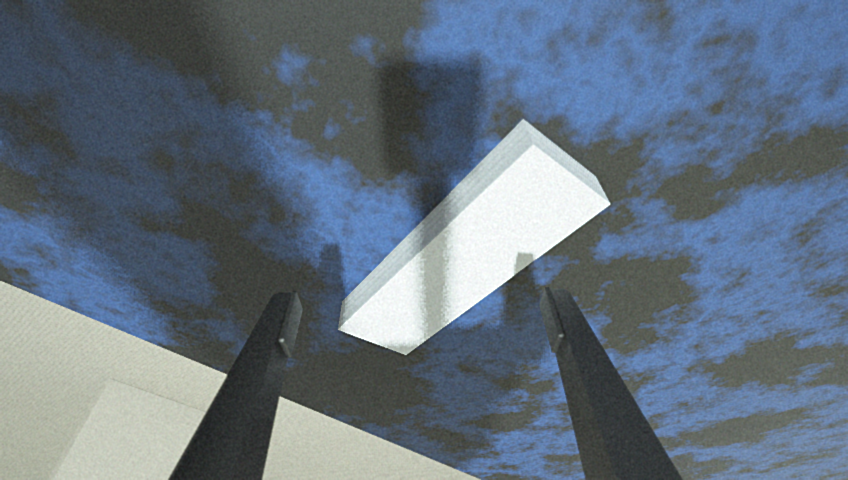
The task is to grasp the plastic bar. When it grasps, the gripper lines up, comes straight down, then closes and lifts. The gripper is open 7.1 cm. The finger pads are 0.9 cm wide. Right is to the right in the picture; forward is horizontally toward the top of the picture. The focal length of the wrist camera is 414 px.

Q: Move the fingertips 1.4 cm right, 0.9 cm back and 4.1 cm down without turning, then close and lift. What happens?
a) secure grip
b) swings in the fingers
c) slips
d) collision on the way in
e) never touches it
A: d

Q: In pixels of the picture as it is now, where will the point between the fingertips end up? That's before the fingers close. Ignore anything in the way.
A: (456, 226)

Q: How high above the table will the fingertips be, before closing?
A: 1.1 cm

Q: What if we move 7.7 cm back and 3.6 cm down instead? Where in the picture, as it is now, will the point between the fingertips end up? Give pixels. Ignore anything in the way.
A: (421, 336)

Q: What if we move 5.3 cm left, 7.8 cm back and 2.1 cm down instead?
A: (306, 369)

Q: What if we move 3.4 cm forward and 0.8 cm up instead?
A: (420, 229)

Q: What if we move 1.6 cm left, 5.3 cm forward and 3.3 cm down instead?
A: (358, 73)
